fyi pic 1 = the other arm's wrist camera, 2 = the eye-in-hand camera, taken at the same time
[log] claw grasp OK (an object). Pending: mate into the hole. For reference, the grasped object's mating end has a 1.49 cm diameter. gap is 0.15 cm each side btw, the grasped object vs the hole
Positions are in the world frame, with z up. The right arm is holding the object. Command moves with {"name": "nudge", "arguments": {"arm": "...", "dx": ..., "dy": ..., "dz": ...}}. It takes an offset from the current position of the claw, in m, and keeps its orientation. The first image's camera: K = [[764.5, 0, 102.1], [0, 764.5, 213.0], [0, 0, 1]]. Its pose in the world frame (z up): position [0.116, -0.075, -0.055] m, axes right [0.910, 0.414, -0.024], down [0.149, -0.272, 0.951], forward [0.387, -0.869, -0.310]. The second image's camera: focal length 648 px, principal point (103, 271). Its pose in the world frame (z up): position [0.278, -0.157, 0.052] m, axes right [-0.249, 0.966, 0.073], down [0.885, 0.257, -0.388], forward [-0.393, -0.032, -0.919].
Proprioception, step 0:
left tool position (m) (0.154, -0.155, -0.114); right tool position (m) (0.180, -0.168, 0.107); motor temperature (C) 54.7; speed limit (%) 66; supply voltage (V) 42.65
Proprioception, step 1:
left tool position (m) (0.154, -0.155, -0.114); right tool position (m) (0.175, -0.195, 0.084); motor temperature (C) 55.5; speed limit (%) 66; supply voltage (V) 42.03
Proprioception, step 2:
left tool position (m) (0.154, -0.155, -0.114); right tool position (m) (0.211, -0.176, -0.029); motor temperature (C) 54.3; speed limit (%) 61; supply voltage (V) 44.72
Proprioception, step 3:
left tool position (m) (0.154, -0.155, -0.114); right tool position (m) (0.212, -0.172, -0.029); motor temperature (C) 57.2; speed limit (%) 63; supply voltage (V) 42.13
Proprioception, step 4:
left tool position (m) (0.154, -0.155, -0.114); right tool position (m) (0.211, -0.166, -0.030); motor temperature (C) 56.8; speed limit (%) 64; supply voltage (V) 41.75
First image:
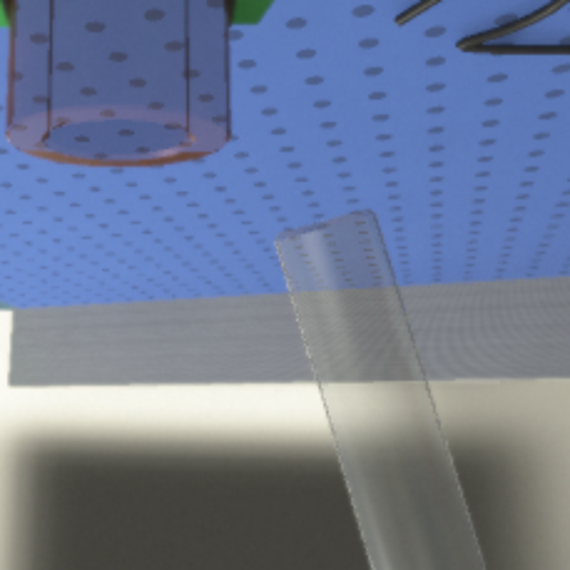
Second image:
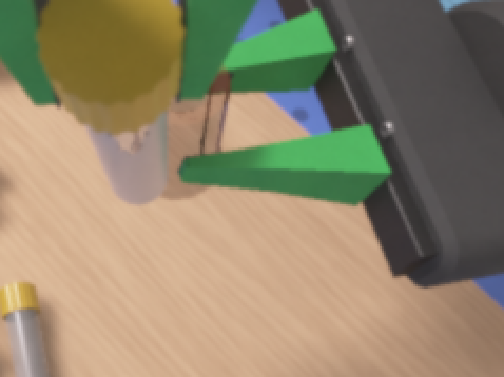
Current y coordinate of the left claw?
-0.155
